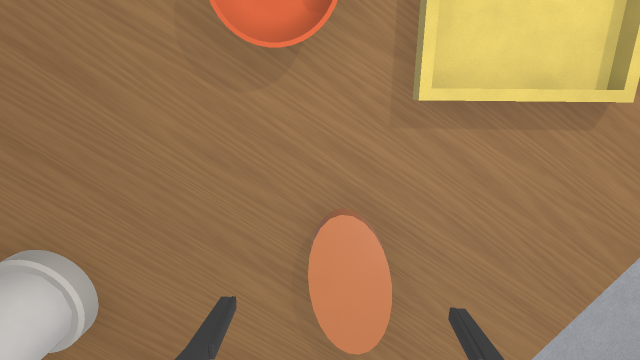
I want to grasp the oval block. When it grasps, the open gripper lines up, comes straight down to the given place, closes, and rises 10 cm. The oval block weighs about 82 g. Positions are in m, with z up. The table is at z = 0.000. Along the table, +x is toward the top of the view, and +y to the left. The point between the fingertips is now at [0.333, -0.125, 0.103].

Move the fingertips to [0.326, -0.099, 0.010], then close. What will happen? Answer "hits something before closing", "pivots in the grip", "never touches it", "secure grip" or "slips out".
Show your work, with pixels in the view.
Open fingertips: [237, 236] and [373, 242]
Their height above the table: 0.010 m
Way in: a finger hits the oval block at [375, 248].
Answer: hits something before closing
